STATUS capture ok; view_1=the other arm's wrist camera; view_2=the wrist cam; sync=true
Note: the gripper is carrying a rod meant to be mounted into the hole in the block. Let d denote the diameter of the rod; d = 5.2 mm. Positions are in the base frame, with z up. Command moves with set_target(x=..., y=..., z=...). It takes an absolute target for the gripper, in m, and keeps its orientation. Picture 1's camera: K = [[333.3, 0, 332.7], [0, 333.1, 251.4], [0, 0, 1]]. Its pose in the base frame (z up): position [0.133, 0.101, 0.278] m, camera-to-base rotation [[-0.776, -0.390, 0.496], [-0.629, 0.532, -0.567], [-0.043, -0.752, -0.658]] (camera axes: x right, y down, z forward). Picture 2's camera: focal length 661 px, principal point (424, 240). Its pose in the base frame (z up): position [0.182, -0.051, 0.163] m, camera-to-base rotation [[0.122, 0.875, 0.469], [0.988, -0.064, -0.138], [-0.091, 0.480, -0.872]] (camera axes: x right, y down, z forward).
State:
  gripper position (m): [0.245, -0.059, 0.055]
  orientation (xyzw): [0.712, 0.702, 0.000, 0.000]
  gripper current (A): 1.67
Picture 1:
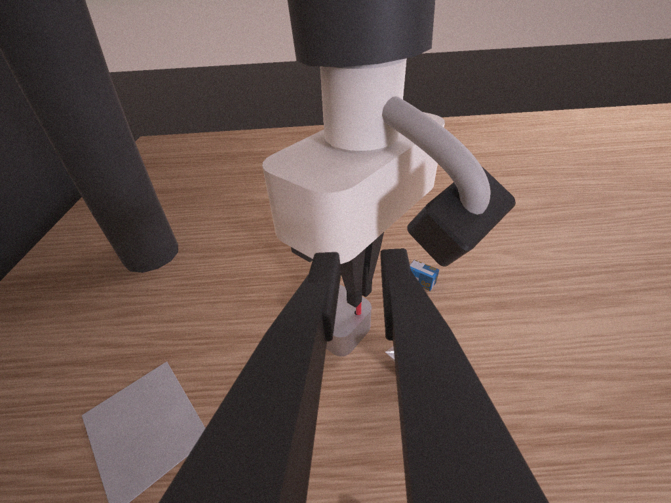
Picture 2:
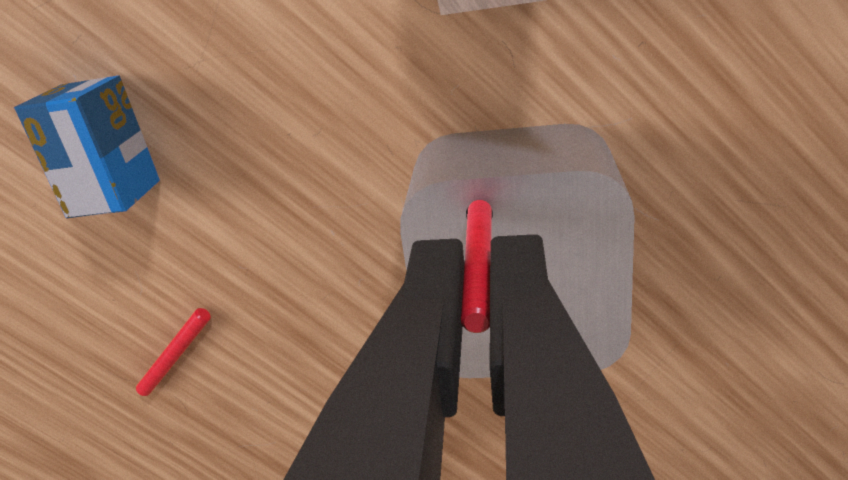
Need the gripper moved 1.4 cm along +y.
set_target(x=0.245, y=-0.045, z=0.055)
